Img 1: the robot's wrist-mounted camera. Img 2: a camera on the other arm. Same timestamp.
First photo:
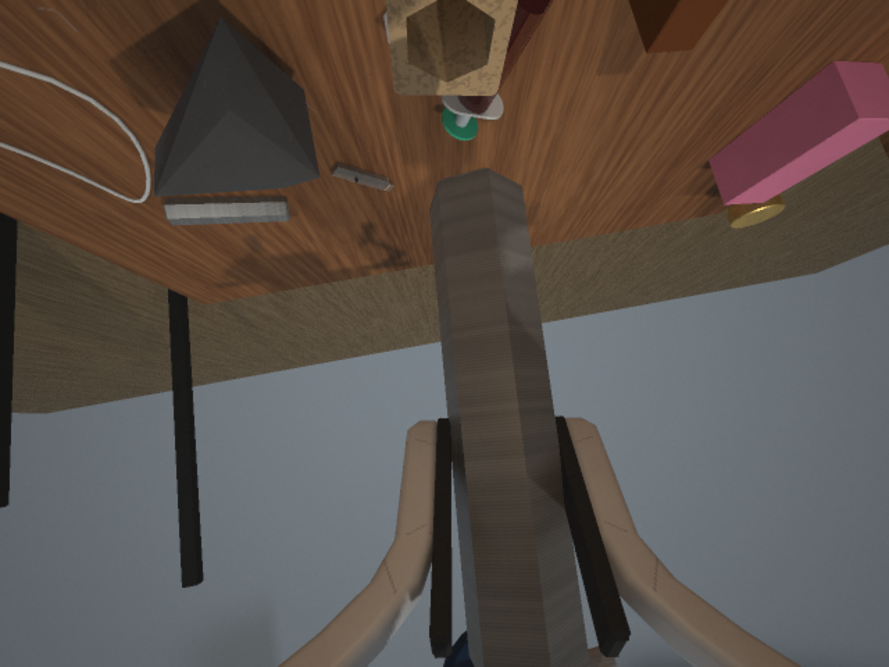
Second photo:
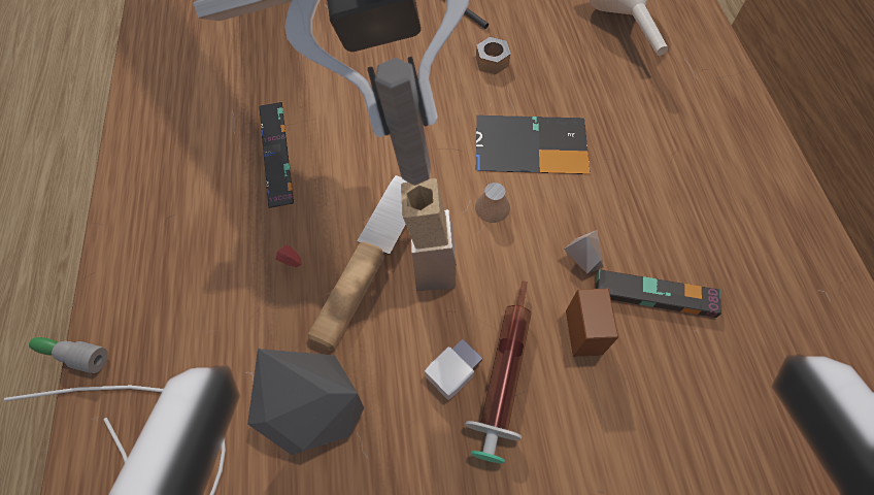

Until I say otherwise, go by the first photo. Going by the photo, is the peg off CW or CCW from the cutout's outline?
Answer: It's off 9° CW.
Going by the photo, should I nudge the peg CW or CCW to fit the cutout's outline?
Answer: Nudge it 9° CCW.
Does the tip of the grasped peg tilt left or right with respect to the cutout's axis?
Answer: Left
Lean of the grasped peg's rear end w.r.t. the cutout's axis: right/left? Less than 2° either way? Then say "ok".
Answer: Right
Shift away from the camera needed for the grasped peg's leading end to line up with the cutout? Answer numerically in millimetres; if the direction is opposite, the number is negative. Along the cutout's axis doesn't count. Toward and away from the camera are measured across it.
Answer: -3
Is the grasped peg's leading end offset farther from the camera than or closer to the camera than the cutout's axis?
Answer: Farther
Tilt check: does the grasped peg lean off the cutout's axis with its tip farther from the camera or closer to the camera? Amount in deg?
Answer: 0°
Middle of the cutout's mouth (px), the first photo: (449, 42)
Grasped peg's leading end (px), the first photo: (473, 192)
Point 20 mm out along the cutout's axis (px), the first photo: (455, 148)
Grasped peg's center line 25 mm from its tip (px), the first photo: (490, 344)
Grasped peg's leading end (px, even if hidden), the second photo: (416, 173)
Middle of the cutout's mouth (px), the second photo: (419, 197)
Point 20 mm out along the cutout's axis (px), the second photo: (412, 176)
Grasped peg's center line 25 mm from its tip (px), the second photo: (409, 141)
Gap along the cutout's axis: 26 mm
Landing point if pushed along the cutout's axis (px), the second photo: (425, 201)
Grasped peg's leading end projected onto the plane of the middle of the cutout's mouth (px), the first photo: (464, 58)
